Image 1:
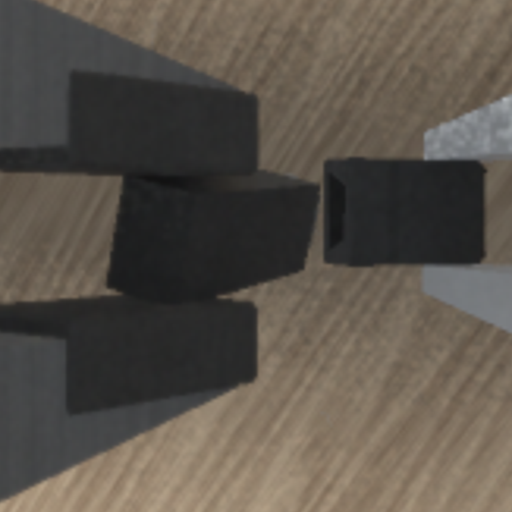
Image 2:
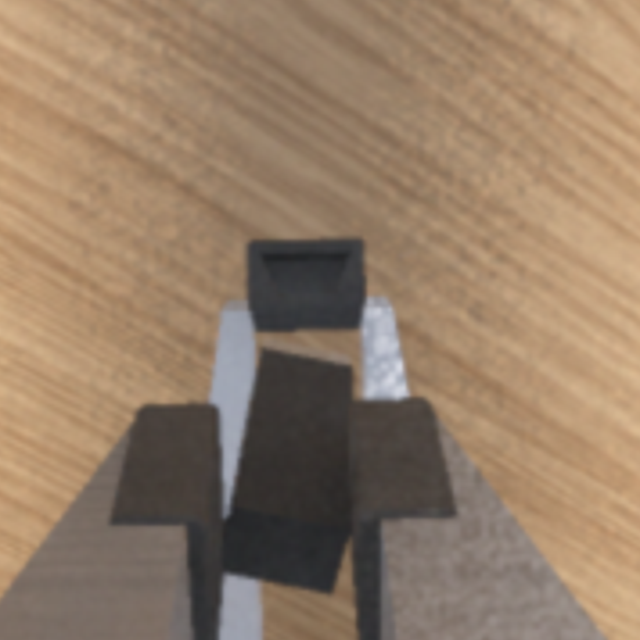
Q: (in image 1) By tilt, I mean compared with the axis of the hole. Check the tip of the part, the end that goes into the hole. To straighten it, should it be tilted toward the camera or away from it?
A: Toward the camera
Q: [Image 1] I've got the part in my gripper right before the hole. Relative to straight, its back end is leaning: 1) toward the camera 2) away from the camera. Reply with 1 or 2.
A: 1
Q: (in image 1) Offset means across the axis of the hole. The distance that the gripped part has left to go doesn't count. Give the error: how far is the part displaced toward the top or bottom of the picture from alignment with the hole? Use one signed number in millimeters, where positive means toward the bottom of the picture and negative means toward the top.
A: +0.7 mm
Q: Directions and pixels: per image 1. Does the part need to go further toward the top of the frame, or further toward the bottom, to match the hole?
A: Further toward the top
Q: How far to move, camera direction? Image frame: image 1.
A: 13.3 mm away from the camera.
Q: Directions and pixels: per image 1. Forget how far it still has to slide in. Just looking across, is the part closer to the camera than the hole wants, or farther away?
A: closer
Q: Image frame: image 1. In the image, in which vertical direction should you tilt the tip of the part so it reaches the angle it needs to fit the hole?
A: Down
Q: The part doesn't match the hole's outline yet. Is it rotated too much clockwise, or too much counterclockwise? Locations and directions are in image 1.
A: It's rotated too much clockwise.
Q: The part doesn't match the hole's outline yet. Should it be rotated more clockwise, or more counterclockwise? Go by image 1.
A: It should be rotated more counterclockwise.
